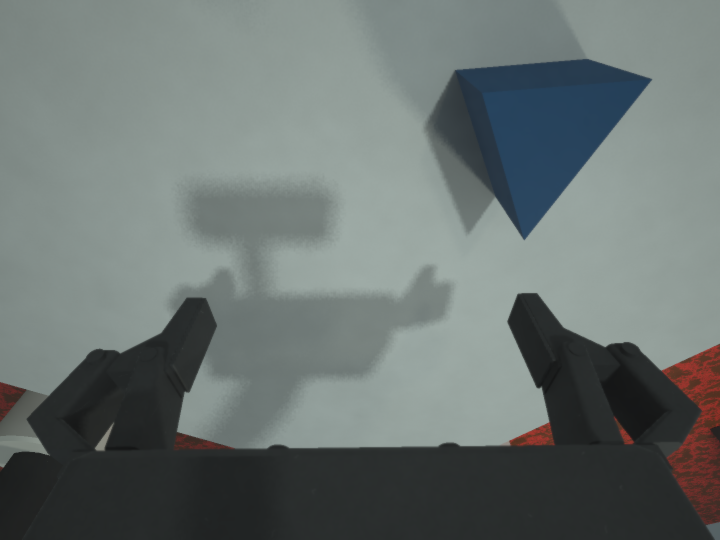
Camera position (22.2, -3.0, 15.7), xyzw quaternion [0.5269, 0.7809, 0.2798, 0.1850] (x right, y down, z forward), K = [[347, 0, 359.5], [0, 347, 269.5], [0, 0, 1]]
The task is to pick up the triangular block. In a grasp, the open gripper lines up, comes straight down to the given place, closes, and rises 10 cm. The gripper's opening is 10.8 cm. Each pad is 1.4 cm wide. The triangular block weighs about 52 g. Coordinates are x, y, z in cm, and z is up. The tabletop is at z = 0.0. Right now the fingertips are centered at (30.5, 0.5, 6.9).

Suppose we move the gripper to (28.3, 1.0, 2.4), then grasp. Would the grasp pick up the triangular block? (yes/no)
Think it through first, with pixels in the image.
Open fingertips: (264, 203) and (517, 200)
Their height above the table: 2.4 cm
Way in: a finger hits the triangular block at (539, 201).
Answer: no

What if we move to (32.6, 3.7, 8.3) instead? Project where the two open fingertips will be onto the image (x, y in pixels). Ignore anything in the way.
(277, 393) and (557, 389)

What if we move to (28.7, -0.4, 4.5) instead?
(215, 227) and (501, 223)
